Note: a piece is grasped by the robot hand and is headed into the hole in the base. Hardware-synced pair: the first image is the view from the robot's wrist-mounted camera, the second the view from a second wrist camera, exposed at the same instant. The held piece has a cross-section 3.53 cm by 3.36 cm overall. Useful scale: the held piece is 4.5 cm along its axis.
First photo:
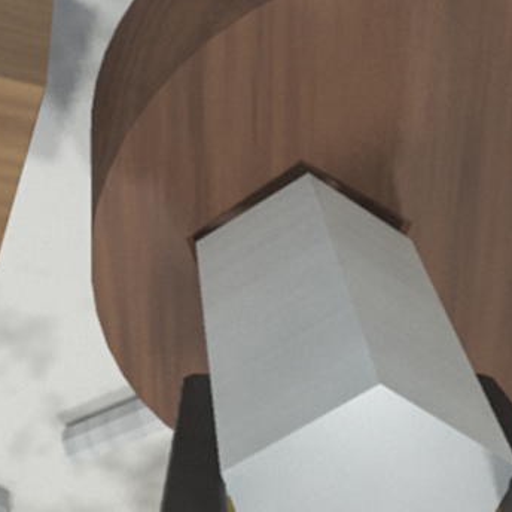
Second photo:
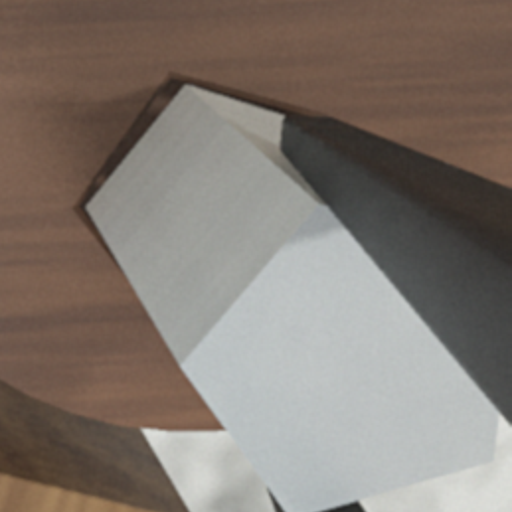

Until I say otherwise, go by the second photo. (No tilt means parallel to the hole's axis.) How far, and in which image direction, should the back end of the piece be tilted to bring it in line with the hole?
2° to the right
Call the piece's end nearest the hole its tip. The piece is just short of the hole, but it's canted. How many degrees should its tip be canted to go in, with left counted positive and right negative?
+2°
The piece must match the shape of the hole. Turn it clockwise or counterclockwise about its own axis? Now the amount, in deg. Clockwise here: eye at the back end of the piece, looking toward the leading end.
counterclockwise, 2°
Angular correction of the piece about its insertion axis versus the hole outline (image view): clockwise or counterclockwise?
counterclockwise
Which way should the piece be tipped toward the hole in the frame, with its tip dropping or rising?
dropping
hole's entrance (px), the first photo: [298, 260]
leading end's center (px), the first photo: [301, 270]
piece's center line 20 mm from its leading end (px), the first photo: [325, 358]
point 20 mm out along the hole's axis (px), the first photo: [327, 348]
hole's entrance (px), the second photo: [212, 200]
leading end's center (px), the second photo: [219, 207]
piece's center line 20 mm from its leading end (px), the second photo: [272, 266]
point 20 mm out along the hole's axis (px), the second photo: [269, 252]
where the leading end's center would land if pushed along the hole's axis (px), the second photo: [212, 201]
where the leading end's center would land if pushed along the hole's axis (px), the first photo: [298, 260]
